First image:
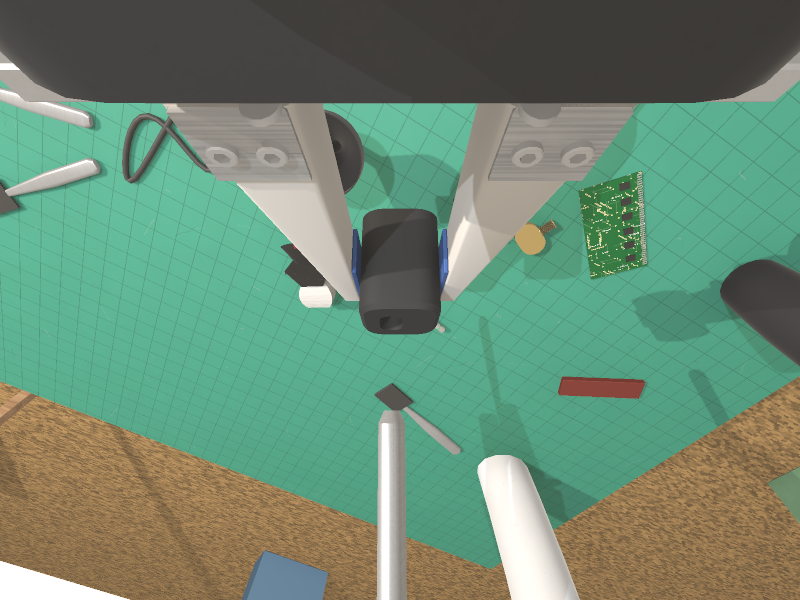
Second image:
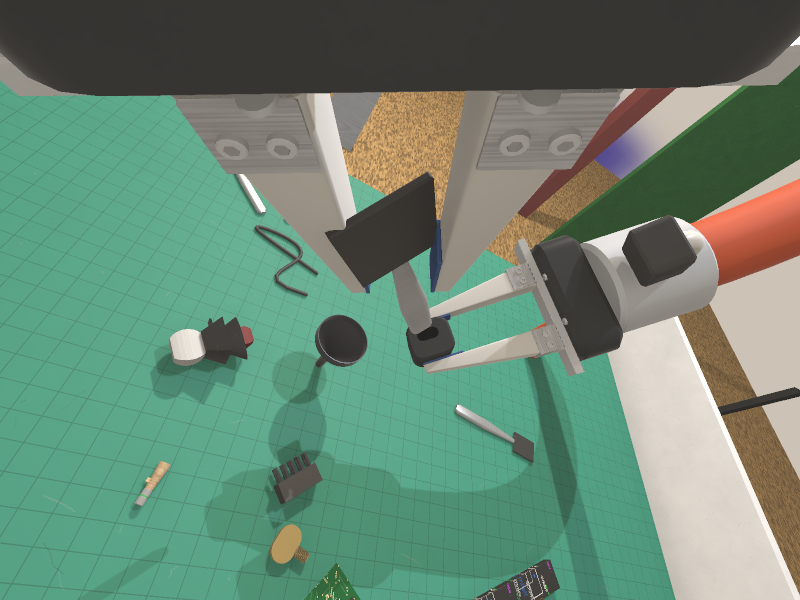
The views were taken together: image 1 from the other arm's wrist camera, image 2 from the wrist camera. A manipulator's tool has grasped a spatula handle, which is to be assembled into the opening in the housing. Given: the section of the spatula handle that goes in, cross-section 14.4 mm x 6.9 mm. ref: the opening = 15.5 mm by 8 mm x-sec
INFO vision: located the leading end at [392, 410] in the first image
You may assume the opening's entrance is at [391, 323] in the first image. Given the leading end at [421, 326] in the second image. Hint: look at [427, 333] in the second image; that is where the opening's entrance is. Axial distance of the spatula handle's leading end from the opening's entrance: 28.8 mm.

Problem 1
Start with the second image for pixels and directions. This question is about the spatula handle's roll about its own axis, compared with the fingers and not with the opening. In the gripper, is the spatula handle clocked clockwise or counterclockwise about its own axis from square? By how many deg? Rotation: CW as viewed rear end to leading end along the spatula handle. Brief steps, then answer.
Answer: Across its leading end, its midline runs from [415, 330] to [427, 323]
Square in the fingers, that would run from [414, 327] to [428, 326]
So it's rolled about 30° counterclockwise
Final answer: counterclockwise, 30°
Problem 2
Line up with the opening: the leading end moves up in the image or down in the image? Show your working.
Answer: Leading end at [421, 326], opening at [427, 333]
Gap along the axis ≈ 28.8 mm
Pushed straight in, it lands at [421, 336]
Its miss has a component of 2.6 px down in the image
Scale that way ≈ 1.41 px/mm
Offset = 2.6 / 1.41 = 1.8 mm
Final answer: up
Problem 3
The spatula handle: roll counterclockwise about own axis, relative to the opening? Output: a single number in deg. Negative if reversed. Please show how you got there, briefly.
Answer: Across its leading end, its midline runs from [415, 330] to [427, 323]
Matched to the opening, that would run from [414, 328] to [428, 324]
So it's rolled about 14° counterclockwise
Final answer: +14
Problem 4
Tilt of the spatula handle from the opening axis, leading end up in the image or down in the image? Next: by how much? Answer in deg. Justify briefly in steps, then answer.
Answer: Leading end at [421, 326]
50 mm back along its center line: [414, 306]
If it were straight, that would be at [421, 303]
The difference has a component of 2.8 px down in the image
At about 1.93 px/mm, that's 2.8 / 1.93 = 1.5 mm
Its rear end leans asin(1.5 / 50) = 2° that way, so its leading end points up in the image
Final answer: up, 2°
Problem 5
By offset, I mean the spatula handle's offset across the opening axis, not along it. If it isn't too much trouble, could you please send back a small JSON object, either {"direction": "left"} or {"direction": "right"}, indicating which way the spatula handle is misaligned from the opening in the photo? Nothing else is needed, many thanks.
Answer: {"direction": "left"}
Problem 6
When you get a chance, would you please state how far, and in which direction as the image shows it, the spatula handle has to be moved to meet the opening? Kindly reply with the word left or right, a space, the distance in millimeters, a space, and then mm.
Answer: right 4.5 mm
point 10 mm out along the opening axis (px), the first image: [390, 351]
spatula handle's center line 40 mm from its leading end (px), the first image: [392, 548]
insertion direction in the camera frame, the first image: [0.00, -0.93, 0.37]
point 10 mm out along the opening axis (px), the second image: [428, 330]
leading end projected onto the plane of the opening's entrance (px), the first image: [392, 327]
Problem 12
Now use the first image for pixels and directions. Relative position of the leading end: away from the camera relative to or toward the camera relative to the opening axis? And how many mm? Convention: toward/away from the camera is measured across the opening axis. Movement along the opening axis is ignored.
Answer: away, 4.8 mm
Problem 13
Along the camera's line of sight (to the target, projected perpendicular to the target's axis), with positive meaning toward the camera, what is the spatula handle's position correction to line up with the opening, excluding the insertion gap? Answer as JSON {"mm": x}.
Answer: {"mm": 4.8}
